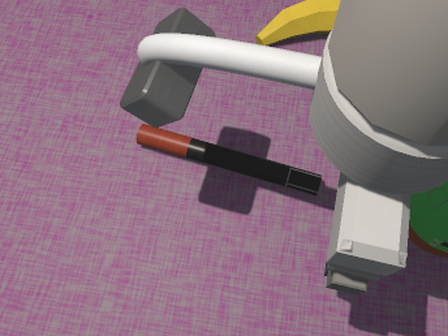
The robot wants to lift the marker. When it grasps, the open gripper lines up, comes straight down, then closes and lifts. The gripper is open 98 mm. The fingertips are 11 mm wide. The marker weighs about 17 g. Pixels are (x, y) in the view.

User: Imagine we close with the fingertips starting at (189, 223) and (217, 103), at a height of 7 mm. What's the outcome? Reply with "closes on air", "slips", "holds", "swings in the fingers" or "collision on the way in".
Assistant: holds
